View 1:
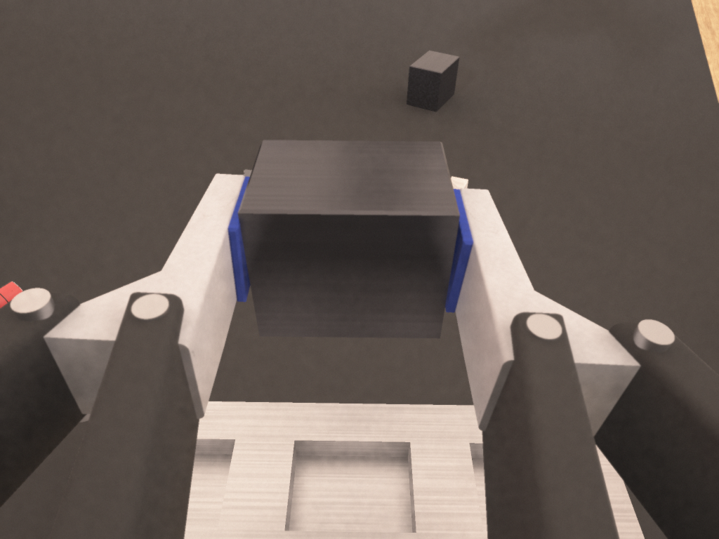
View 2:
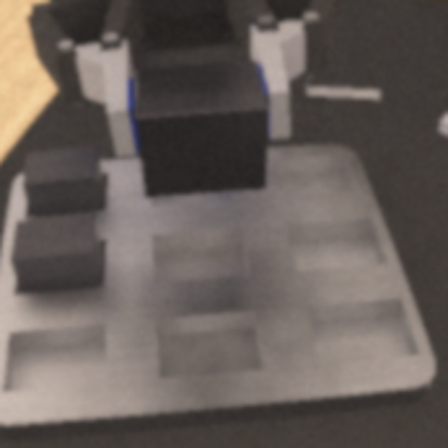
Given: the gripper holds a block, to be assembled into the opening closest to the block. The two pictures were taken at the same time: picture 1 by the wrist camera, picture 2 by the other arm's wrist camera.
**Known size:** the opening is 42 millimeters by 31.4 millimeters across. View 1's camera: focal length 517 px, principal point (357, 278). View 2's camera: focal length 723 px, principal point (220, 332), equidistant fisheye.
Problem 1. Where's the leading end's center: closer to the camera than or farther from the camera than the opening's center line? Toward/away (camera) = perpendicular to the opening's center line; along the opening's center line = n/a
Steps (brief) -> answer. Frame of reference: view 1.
View 1: leading end at (351, 295), opening at (351, 483)
View 2: leading end at (202, 167), opening at (209, 343)
Let g be the gap along the axis, d the offset away from view 1's camera, and s the offset to the right in view 1
s ≈ -0.1 mm
In view 1 it looks 39.0 mm out along the axis: 0.42 g + 0.91 d = 39.0
In view 2 it looks 55.3 mm out along the axis: 0.63 g - 0.77 d - 0.06 s = 55.3
Solving: g = 89.6 mm, d = 1.5 mm
Answer: farther
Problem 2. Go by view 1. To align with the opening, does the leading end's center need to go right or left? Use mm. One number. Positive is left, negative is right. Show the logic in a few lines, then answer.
Leading end at (351, 295), opening at (351, 483)
Gap along the axis ≈ 89.9 mm
Pushed straight in, it lands at (351, 478)
Its miss has a component of 0.4 px left
Scale that way ≈ 2.93 px/mm
Offset = 0.4 / 2.93 = 0.1 mm
Answer: -0.1
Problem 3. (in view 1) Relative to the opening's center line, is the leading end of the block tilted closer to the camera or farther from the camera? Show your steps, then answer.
If it were straight, the block would be seen about 44° from end-on
It's seen about 47° from end-on
Its top leans 47 - 44 = 3° farther from the camera, so its leading end points closer to the camera
Answer: closer
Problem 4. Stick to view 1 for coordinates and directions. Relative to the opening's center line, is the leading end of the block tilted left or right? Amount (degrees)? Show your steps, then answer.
Leading end at (351, 295)
30 mm back along its center line: (350, 176)
If it were straight, that would be at (351, 180)
The difference has a component of 0.6 px left
At about 5.45 px/mm, that's 0.6 / 5.45 = 0.1 mm
Its top leans asin(0.1 / 30) = 0° that way
Answer: 0°
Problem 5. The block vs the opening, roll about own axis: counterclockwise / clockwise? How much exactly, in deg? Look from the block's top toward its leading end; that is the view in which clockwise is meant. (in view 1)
0°
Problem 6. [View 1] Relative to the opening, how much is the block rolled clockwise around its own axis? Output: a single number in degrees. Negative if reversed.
0
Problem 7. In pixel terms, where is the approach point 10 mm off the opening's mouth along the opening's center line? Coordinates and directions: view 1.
(351, 469)
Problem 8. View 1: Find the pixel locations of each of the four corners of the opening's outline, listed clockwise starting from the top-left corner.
(294, 440), (410, 442), (416, 532), (284, 530)
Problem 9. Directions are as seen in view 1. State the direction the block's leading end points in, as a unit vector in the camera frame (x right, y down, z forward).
[0.00, 0.75, 0.66]
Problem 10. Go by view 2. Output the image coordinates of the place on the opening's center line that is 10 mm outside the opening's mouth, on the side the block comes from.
(208, 327)
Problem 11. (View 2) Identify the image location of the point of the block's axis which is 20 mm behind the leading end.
(200, 116)
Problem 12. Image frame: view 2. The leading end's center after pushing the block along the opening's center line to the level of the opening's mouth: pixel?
(210, 346)
